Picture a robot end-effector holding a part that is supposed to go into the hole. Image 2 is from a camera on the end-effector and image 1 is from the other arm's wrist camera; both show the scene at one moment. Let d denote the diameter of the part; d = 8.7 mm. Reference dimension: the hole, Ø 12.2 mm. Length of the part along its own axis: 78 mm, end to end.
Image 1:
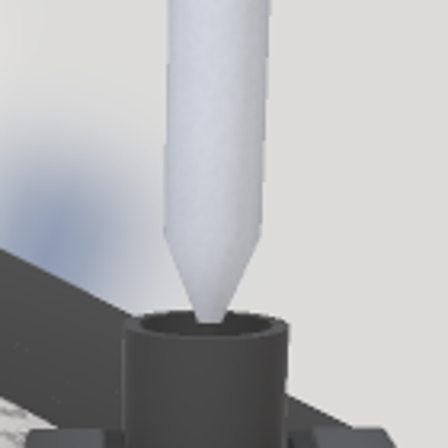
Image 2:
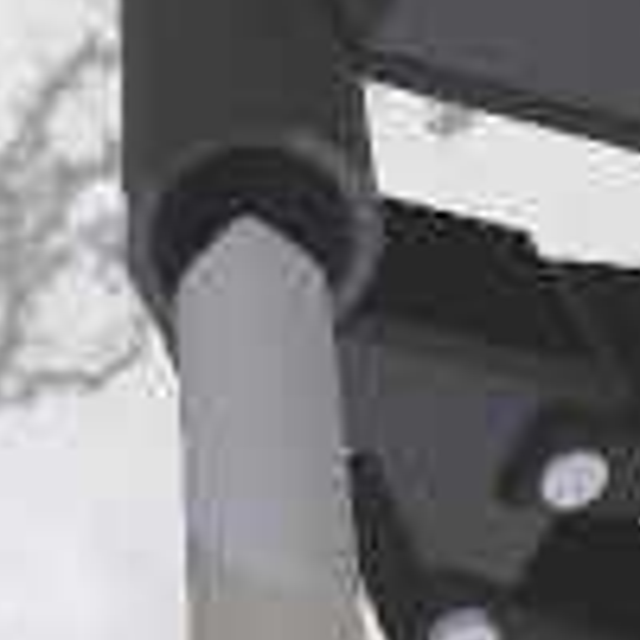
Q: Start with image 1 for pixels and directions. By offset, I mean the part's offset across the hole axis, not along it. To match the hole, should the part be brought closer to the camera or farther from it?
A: Closer
